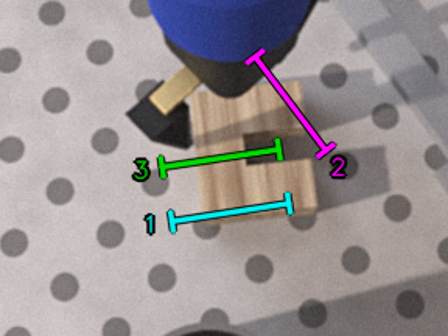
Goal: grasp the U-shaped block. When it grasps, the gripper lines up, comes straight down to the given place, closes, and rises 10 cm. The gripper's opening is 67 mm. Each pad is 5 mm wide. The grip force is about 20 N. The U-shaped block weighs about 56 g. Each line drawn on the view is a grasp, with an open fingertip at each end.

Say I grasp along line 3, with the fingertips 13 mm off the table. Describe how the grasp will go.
It's held firmly, and lifts cleanly.
